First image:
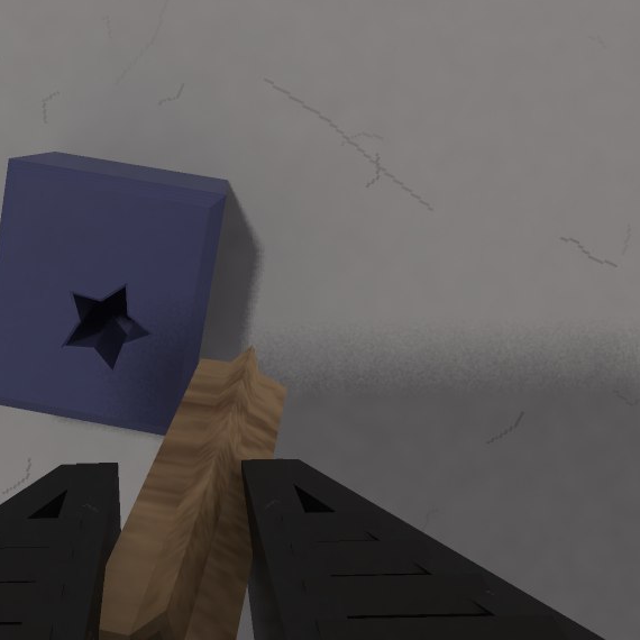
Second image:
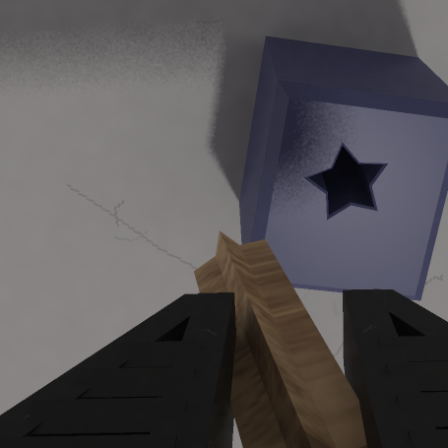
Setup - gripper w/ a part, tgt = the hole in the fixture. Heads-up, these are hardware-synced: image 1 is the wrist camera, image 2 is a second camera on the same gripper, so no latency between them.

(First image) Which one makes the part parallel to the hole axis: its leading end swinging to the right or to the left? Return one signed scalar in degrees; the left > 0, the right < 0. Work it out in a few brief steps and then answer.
Leading end at (240, 383)
30 mm back along its center line: (180, 565)
If it were straight, that would be at (243, 516)
The difference has a component of 62.5 px to the left
At about 14.51 px/mm, that's 62.5 / 14.51 = 4.3 mm
Its tail end leans asin(4.3 / 30) = 8° that way, so its leading end points to the right
So: 8
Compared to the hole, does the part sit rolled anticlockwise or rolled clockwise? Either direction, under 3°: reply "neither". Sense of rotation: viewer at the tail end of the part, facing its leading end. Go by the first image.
anticlockwise
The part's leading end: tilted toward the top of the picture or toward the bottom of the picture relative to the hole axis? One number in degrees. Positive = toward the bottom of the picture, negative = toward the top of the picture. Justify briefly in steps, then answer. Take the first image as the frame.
Leading end at (240, 383)
30 mm back along its center line: (180, 565)
If it were straight, that would be at (243, 516)
The difference has a component of 56.1 px toward the bottom of the picture
At about 13.68 px/mm, that's 56.1 / 13.68 = 4.1 mm
Its tail end leans asin(4.1 / 30) = 8° that way, so its leading end points toward the top of the picture
So: -8
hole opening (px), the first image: (104, 326)
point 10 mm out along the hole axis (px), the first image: (92, 346)
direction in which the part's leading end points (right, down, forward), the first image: [0.23, -0.26, 0.94]
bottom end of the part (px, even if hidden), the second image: (233, 264)
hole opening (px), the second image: (347, 183)
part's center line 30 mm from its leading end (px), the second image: (293, 404)
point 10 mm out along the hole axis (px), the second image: (359, 213)
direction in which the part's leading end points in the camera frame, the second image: [-0.21, -0.15, 0.97]
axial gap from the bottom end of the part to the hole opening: 22.8 mm
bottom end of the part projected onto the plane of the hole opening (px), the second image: (230, 185)
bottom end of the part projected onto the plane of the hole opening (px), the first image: (238, 330)
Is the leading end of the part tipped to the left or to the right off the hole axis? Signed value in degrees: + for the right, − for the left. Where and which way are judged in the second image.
-10
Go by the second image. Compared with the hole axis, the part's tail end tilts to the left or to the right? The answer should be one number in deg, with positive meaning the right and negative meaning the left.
10
